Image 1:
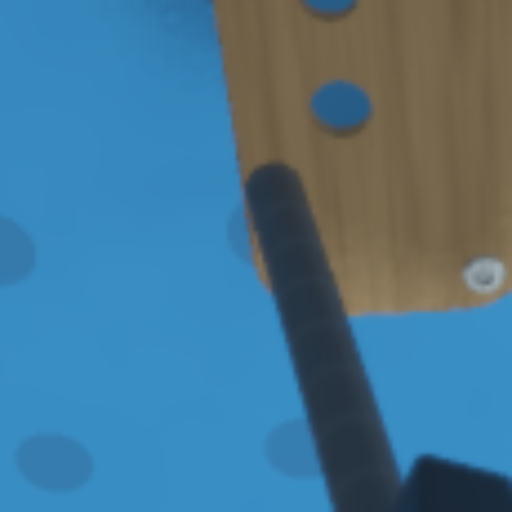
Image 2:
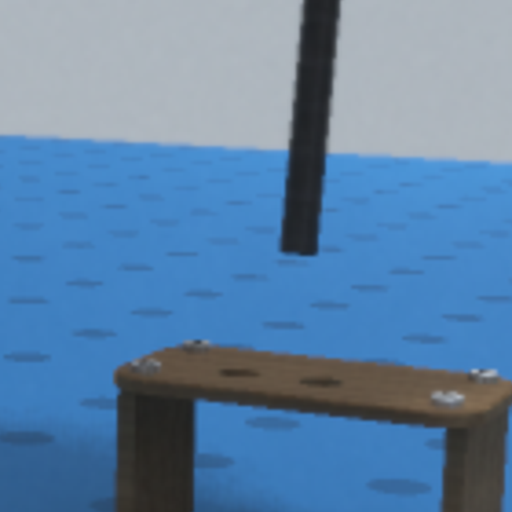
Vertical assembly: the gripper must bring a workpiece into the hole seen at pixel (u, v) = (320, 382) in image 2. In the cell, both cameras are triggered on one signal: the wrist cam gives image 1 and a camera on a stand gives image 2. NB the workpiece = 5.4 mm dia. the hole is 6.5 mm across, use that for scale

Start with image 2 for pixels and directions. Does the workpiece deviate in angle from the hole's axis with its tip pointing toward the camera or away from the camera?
toward
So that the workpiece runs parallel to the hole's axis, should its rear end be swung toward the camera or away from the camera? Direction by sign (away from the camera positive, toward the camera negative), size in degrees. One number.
-12.2
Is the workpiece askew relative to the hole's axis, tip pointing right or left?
left
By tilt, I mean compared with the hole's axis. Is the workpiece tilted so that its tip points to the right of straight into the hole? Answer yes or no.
no
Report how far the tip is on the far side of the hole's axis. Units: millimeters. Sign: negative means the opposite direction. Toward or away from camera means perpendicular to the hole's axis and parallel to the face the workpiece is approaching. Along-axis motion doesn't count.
-4
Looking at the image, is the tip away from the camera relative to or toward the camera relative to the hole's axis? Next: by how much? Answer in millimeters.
toward, 4 mm
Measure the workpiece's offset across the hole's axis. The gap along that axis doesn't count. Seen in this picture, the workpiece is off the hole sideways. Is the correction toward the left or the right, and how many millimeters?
Toward the right, 4 mm
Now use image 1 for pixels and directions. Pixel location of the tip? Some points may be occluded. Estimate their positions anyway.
[273, 188]
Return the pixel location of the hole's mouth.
[340, 109]
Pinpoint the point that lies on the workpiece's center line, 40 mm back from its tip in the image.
[352, 443]
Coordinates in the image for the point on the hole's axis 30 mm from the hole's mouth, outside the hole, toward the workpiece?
[328, 269]
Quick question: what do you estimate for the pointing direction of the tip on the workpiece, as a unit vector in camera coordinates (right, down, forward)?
[-0.21, -0.61, 0.76]
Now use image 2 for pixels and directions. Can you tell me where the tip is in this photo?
[298, 253]
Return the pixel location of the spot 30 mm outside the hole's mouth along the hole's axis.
[329, 180]
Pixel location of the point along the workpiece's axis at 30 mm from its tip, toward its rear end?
[317, 48]
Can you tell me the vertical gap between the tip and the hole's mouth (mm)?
20 mm
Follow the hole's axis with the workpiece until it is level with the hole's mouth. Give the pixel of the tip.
[292, 386]
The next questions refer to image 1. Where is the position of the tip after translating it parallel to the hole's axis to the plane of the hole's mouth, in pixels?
[286, 90]
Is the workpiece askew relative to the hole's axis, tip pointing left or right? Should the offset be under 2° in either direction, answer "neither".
left
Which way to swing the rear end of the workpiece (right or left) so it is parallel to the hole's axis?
left
